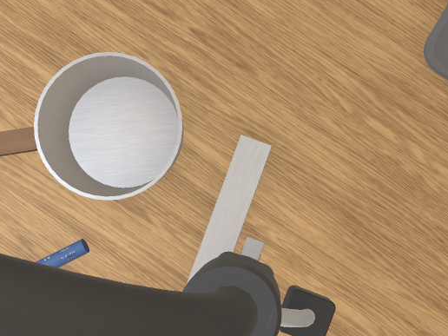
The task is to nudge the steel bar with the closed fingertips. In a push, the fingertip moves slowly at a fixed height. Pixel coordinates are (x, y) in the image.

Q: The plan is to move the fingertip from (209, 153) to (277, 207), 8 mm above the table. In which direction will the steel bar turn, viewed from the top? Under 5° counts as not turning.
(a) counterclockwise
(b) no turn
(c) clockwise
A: c
